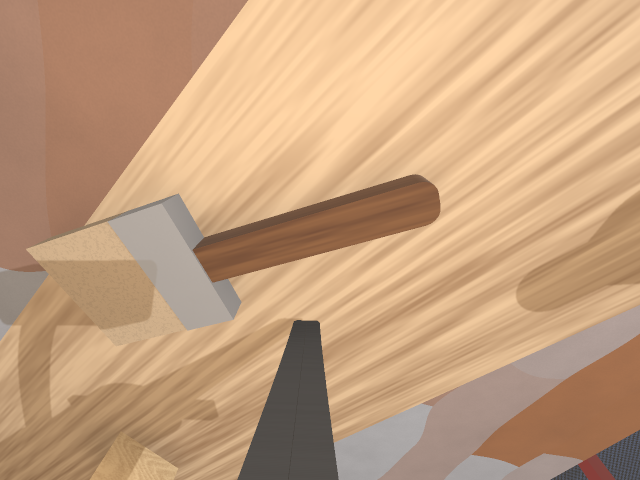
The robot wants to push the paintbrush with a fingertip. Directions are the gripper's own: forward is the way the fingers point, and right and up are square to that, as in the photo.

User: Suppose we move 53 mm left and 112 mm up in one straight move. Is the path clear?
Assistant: No.
